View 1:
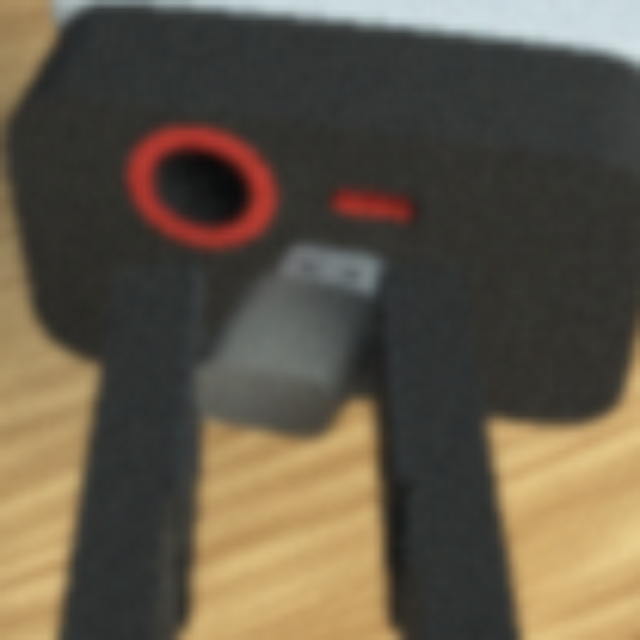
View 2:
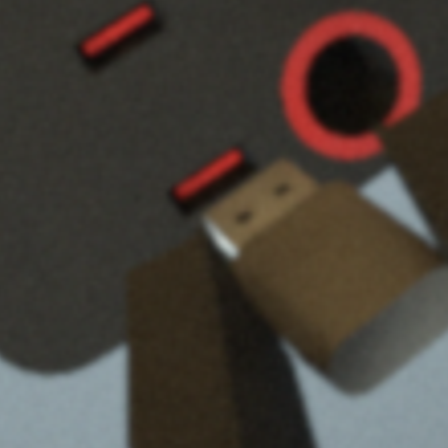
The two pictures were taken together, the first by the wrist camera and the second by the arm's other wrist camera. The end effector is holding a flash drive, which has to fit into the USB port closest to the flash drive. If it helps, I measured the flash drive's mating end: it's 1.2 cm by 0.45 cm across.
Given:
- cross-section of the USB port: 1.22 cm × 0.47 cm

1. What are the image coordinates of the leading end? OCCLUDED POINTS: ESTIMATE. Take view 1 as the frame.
(339, 267)
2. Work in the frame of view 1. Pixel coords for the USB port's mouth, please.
(371, 208)
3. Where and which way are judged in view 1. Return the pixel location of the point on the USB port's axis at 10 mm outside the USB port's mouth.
(358, 258)
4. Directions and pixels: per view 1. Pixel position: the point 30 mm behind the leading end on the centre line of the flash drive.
(272, 385)
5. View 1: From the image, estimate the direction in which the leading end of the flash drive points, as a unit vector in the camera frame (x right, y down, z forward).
[0.27, -0.48, 0.83]
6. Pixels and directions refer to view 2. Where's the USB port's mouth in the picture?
(213, 180)
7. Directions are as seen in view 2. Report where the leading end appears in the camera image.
(250, 199)
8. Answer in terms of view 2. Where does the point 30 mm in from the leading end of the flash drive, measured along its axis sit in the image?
(382, 315)
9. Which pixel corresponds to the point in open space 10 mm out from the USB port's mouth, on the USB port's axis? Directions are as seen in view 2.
(228, 195)
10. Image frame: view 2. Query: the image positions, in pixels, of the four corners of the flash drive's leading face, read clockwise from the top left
(201, 214), (283, 156), (298, 183), (218, 241)
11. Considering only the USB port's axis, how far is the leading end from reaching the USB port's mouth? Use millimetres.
13 mm
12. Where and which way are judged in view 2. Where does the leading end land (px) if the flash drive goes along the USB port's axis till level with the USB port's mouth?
(228, 178)
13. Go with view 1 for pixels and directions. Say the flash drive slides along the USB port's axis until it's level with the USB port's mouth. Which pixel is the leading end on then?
(357, 201)
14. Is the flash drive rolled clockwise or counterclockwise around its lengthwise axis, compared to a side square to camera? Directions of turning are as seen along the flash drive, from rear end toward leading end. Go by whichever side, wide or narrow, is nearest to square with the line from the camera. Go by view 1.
Counterclockwise
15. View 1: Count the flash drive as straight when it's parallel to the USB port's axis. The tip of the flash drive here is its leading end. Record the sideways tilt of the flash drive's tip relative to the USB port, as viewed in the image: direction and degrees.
Right, 7°
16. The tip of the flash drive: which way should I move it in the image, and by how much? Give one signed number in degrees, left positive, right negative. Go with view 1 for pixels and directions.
7°
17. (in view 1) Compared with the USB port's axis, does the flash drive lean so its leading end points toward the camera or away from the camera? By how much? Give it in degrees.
Away, 15°
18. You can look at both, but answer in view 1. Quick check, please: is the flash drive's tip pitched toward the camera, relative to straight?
No
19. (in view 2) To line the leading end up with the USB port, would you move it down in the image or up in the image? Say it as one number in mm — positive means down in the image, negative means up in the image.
0
